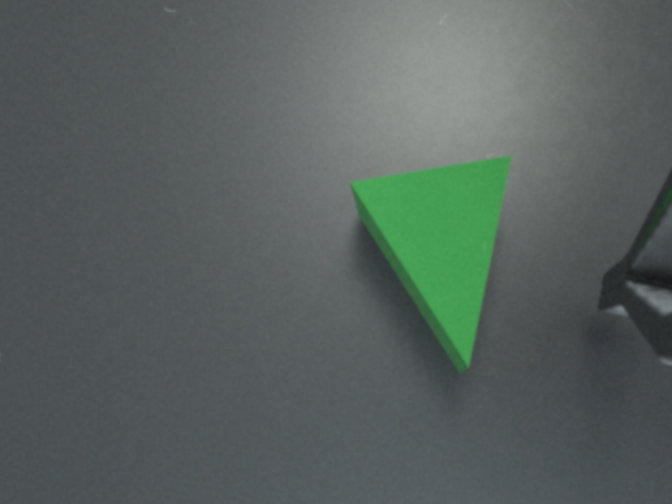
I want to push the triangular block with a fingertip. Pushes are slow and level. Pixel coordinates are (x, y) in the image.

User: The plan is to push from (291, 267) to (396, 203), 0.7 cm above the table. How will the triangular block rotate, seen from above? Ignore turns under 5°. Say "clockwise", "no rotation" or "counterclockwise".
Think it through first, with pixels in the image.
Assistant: In the image, it goes mostly right.
The center of mass is at (440, 246). Projected to the push's height, it's at (439, 252).
The push's line passes above the center of mass.
Pushing right, above the center of mass, turns it clockwise.
Answer: clockwise
